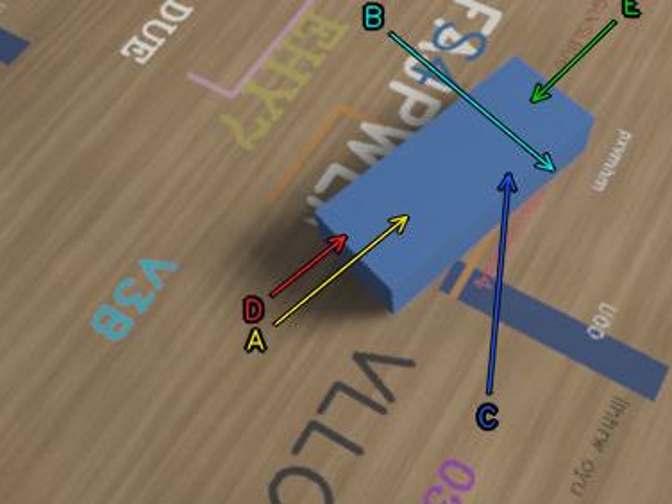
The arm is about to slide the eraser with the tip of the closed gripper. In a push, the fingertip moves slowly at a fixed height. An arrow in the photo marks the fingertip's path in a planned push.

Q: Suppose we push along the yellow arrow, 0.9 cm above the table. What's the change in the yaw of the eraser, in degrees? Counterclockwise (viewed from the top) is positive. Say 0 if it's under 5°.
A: 0
